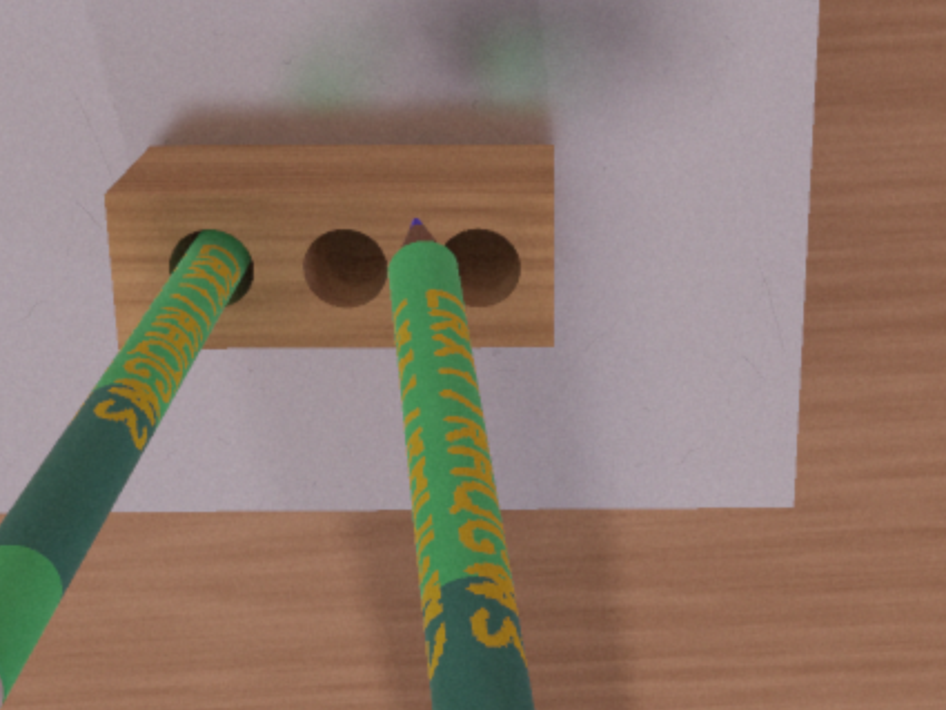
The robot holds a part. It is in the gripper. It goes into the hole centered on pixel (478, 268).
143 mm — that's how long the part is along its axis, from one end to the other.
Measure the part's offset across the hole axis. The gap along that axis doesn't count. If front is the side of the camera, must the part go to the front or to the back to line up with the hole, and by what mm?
To the back, 12.6 mm.
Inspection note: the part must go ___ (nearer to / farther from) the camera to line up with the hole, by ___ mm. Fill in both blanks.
Farther from, 12.6 mm
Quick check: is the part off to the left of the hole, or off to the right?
It's off to the left.
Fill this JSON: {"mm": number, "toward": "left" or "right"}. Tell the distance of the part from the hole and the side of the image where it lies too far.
{"mm": 10.7, "toward": "left"}
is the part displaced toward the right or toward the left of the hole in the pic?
toward the left
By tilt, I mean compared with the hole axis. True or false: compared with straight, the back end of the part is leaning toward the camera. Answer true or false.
false
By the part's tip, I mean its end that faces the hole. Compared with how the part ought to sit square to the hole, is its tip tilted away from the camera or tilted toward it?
Toward it
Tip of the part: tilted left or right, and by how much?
Left by 11°
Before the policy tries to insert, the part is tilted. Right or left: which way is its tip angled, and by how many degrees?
Left, 11 degrees
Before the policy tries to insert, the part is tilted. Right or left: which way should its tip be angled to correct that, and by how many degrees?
Right, 11 degrees
